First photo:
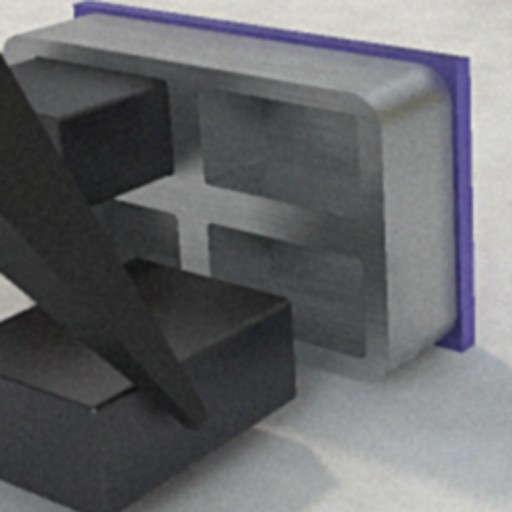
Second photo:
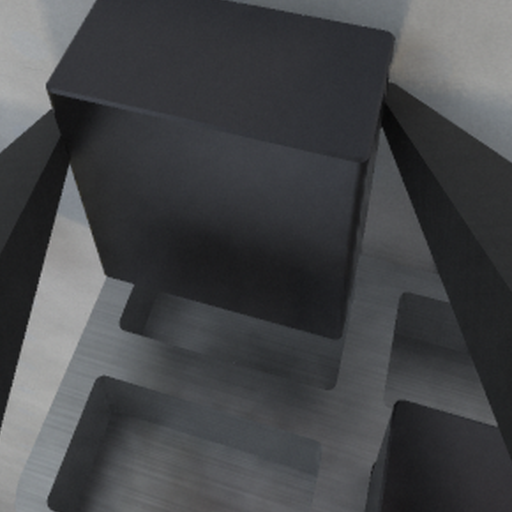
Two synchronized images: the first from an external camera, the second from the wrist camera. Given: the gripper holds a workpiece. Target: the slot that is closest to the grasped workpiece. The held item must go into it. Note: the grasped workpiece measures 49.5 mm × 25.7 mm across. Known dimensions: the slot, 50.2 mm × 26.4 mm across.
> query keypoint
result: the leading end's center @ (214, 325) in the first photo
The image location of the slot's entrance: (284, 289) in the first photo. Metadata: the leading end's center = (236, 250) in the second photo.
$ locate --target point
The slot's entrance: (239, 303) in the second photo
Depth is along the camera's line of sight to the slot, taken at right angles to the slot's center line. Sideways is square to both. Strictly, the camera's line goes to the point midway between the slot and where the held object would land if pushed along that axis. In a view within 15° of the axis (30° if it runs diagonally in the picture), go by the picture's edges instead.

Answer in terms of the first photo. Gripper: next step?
It's lined up and straight, so push it straight in.
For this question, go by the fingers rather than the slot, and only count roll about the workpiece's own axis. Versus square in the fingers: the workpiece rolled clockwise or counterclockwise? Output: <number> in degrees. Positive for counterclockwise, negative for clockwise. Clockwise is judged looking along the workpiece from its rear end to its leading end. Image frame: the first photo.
-20.0
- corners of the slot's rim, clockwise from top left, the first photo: (206, 221), (363, 260), (366, 360), (212, 315)
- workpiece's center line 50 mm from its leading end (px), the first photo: (53, 414)
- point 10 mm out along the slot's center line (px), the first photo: (258, 303)
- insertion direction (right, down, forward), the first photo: [0.56, -0.23, 0.80]
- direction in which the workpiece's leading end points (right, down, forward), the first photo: [0.55, -0.23, 0.80]
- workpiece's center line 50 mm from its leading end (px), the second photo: (226, 100)
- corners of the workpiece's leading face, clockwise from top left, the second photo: (148, 174), (363, 226), (339, 339), (104, 274)
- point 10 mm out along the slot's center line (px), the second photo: (238, 283)
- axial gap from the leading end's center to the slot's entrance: 25.8 mm
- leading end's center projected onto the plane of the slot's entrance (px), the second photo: (239, 304)
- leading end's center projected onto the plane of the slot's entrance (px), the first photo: (284, 288)
